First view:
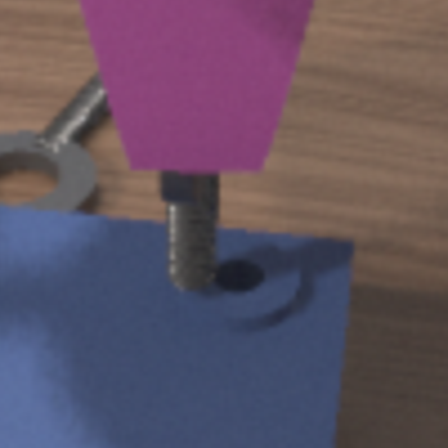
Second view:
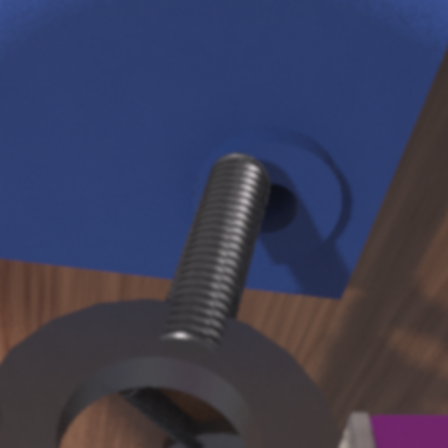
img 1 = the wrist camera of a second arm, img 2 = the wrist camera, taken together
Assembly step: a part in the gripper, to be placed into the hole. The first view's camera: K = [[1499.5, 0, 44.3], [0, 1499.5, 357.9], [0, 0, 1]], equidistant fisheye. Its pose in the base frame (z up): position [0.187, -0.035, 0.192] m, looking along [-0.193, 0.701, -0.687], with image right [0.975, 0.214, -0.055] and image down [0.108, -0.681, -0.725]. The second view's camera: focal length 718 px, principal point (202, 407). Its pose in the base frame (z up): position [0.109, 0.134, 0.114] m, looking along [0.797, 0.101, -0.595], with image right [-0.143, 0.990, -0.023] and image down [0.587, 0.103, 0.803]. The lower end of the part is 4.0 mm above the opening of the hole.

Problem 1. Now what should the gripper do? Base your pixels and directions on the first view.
Tilt the part's tail end 11 degrees further from the camera, pivoting on its leading end. Shift the part 0.75 cm to the right and 0.42 cm further from the camera. Then guide it straight in.
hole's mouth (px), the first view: (238, 275)
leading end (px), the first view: (191, 272)
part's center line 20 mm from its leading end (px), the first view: (193, 188)
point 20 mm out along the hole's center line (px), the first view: (241, 176)
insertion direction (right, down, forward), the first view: [0.06, 0.72, 0.69]
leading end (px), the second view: (240, 179)
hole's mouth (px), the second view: (266, 208)
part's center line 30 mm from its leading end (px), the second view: (186, 358)
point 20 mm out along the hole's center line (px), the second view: (271, 315)
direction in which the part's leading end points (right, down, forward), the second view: [0.21, -0.79, 0.58]
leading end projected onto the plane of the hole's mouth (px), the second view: (239, 160)
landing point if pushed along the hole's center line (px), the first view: (191, 291)
